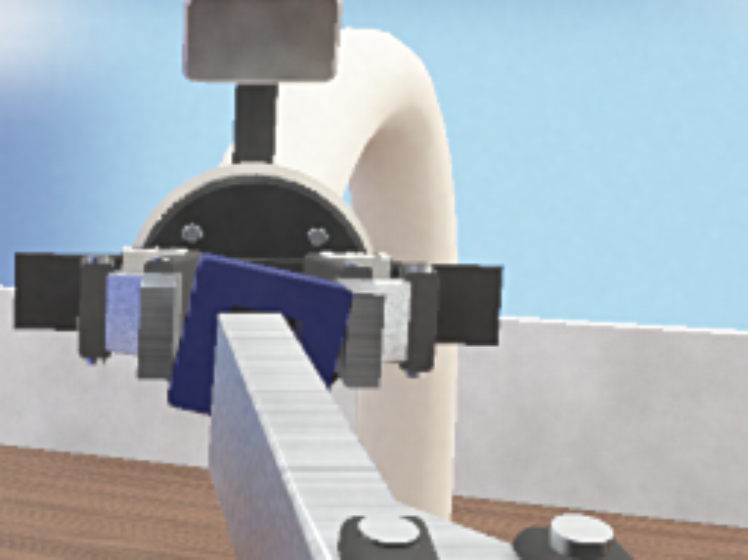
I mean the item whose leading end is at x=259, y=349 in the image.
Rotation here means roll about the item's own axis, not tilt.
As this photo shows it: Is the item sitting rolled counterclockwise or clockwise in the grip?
clockwise
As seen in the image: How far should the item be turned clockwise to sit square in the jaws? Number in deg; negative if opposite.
-11
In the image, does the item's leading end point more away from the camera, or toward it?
toward
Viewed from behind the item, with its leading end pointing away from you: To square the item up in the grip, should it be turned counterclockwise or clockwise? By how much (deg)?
11 degrees clockwise
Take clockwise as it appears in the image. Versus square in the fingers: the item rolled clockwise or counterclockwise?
clockwise
